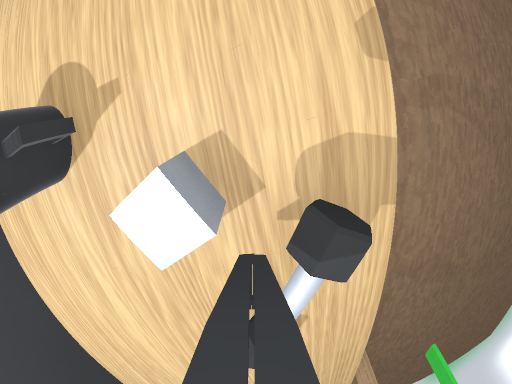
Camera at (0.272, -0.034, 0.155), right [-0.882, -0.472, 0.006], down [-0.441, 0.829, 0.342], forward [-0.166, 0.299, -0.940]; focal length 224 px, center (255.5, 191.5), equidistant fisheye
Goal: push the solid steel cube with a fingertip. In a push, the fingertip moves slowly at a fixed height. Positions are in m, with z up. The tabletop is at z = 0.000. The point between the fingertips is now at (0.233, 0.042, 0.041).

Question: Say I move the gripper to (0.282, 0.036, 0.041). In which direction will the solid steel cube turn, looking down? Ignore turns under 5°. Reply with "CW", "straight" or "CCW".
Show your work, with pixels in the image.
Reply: The push goes from (252, 257) to (183, 217).
In the image, it goes mostly left.
The center of mass is at (171, 208). Projected to the push's height, it's at (162, 219).
The push's line passes above the center of mass.
Pushing left, above the center of mass, turns it counterclockwise.
Answer: CCW

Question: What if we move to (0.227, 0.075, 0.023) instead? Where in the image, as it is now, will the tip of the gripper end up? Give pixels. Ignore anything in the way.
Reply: (240, 276)

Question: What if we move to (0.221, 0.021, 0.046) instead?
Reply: (288, 245)

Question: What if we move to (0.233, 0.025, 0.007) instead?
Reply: (263, 212)
